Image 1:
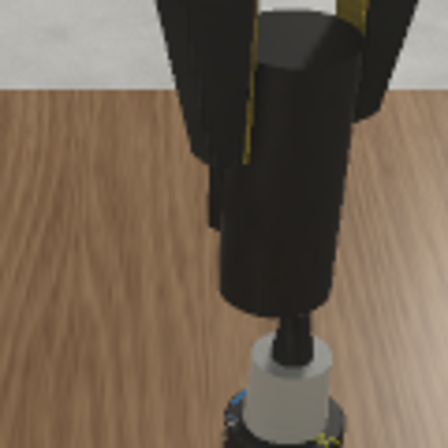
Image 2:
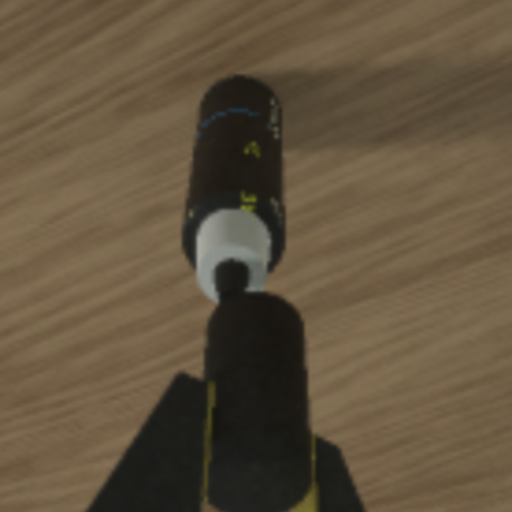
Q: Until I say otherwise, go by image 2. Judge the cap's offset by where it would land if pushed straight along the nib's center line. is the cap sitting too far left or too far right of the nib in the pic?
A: too far right
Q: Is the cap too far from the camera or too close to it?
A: Too far from the camera, by 2.6 mm.
